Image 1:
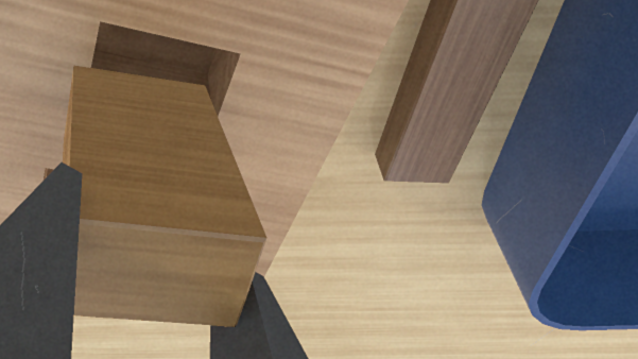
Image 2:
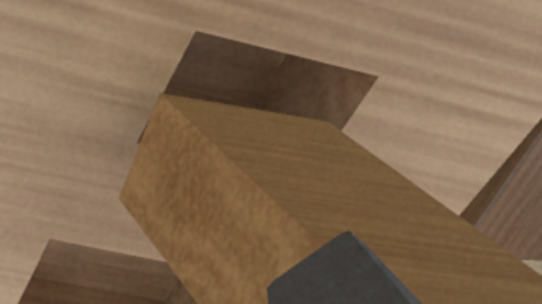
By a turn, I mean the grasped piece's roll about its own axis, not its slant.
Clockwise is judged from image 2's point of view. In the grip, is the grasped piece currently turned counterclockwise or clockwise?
Counterclockwise
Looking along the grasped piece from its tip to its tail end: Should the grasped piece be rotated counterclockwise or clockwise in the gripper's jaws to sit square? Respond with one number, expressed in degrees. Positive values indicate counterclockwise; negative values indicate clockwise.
26
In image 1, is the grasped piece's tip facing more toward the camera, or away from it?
Away
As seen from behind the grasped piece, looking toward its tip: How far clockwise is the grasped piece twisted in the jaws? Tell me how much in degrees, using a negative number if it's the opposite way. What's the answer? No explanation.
-26
